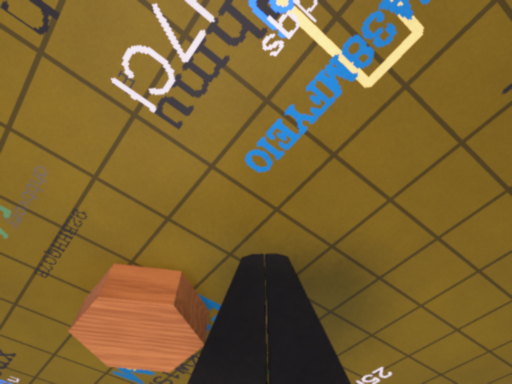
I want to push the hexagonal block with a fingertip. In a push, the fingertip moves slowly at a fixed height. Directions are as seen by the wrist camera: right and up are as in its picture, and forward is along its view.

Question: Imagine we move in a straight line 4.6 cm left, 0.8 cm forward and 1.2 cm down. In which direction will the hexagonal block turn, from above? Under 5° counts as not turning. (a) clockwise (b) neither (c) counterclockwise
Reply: c

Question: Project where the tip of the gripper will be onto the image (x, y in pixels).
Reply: [135, 287]

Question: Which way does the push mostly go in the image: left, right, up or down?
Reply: left

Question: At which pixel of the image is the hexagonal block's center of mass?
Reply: [143, 320]

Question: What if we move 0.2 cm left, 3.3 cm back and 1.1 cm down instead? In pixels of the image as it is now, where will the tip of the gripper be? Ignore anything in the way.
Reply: [258, 335]

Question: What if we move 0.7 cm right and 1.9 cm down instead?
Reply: [287, 315]
